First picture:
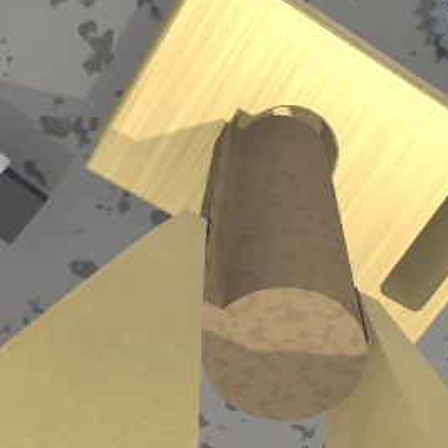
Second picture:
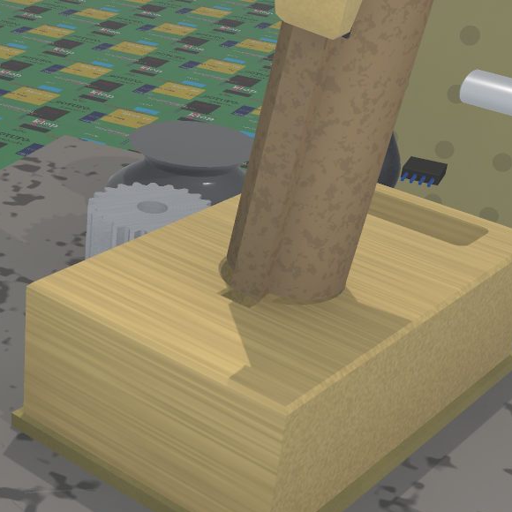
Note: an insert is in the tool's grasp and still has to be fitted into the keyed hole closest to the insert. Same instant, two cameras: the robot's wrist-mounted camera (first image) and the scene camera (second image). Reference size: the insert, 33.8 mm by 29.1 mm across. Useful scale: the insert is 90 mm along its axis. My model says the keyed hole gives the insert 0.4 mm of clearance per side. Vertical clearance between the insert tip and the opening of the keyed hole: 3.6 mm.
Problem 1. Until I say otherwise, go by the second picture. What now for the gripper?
Swing the insert's tail end 5.6° left and 3.3° farther from the camera, pivoting on its tip. Twist it 4.1° clockwise, as seen from its tail end. Move the insert 1 mm left and 3 mm farther from the camera. Then push it straight in.
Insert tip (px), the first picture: (278, 161)
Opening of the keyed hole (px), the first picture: (287, 155)
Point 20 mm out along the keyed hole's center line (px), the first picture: (293, 176)
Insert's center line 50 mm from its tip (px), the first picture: (281, 245)
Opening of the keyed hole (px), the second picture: (281, 274)
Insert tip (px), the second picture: (286, 266)
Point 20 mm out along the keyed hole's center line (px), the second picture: (293, 198)
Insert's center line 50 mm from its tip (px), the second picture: (340, 68)
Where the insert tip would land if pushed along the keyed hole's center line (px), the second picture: (284, 280)
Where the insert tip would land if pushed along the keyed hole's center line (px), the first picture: (277, 157)
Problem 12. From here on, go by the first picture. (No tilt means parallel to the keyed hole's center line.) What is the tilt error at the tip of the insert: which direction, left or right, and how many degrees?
Right, 4.8°
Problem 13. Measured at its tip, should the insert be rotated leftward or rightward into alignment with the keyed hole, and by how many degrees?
Leftward, 4.8°
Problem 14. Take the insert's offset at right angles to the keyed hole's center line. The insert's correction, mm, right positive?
3 mm
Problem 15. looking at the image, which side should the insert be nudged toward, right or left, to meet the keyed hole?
right
